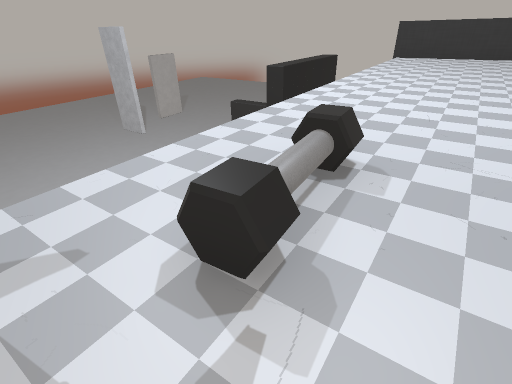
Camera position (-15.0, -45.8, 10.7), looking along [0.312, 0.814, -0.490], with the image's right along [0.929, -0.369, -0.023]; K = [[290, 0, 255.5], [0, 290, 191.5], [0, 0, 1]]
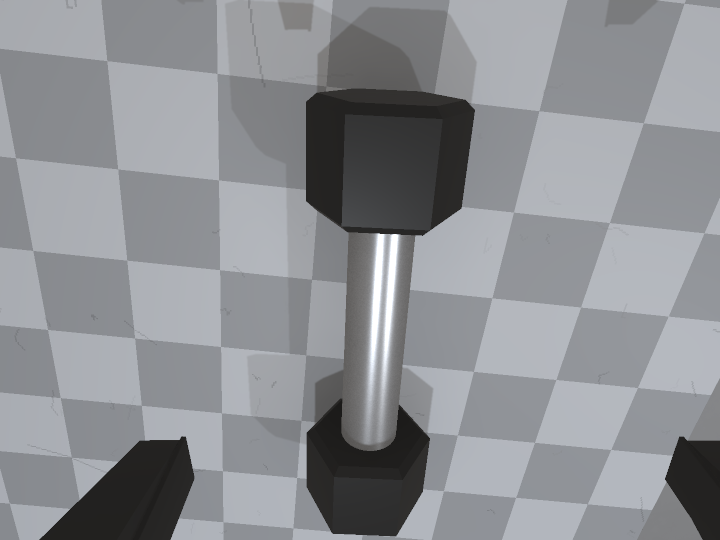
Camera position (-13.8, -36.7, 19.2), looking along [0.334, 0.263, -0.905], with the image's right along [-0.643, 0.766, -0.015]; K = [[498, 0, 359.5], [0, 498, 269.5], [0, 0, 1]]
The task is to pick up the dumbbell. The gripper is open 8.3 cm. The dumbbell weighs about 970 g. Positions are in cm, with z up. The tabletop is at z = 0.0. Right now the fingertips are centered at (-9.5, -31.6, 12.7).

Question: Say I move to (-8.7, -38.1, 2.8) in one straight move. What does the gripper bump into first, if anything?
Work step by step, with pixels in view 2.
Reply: Path of the gripper's tip: (428, 457) to (231, 137)
Height above the table: 12.7 cm to 2.8 cm
After 9.6 cm, a finger hits the dumbbell at (397, 155).
Answer: The dumbbell
